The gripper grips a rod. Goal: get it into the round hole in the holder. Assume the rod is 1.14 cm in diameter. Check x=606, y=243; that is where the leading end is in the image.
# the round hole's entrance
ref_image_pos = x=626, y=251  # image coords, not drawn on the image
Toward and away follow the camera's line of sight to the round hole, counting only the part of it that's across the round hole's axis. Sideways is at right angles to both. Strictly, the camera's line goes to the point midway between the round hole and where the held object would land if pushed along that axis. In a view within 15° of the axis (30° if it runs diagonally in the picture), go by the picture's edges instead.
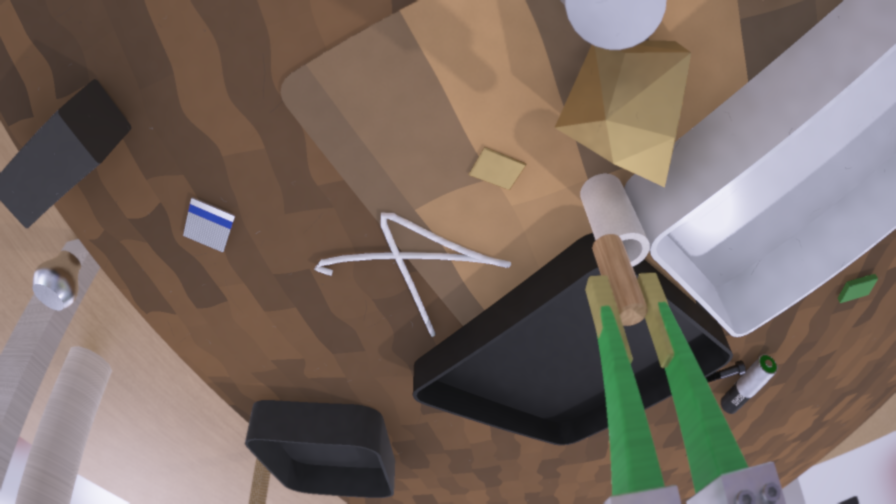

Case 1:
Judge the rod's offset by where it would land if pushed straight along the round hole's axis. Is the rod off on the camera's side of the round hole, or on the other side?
the camera's side
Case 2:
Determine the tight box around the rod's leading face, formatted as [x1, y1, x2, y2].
[594, 234, 619, 253]
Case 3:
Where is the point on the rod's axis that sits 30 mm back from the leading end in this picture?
x=628, y=307
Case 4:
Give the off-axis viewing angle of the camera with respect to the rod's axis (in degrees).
47°
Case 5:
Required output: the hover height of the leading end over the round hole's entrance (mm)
9.9 mm
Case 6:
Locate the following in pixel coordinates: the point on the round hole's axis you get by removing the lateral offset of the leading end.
x=632, y=269
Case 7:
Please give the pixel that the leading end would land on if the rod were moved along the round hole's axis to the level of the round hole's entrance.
x=600, y=225
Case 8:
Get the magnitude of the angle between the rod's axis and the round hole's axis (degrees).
0°
